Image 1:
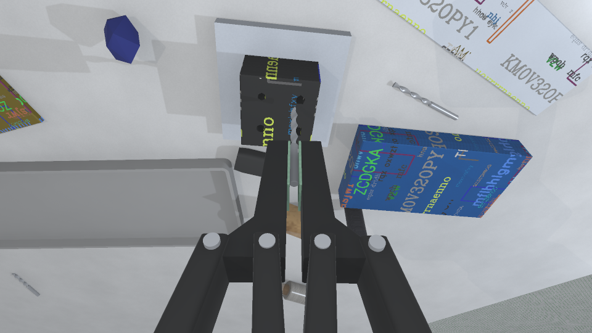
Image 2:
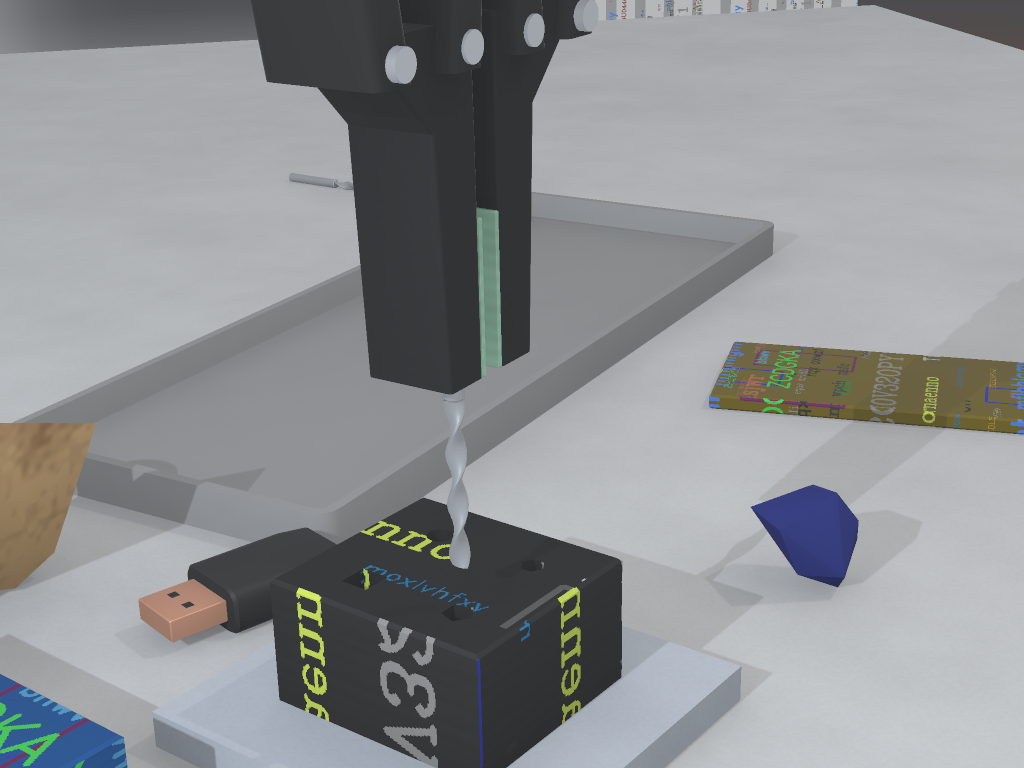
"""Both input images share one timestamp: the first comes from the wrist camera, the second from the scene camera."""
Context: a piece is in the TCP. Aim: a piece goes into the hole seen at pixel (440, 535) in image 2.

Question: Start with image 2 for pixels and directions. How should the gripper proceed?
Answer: Move the piece 3.0 mm to the left and 23.9 mm away from the viewer. Then guide it straight in.
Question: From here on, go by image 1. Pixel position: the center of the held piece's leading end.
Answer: (294, 109)
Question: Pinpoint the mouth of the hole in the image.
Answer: (260, 128)
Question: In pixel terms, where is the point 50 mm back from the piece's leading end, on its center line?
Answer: (294, 183)
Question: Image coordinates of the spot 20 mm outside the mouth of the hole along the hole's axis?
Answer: (257, 152)
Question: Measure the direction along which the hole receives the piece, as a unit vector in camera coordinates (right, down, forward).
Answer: [0.00, -0.68, 0.73]
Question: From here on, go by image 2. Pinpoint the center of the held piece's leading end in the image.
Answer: (460, 565)
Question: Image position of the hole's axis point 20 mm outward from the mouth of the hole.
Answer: (435, 426)
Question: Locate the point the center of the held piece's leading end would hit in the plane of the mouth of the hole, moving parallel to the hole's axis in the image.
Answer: (461, 602)
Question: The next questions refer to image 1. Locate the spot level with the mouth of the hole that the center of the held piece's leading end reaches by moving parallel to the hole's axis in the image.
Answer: (294, 102)
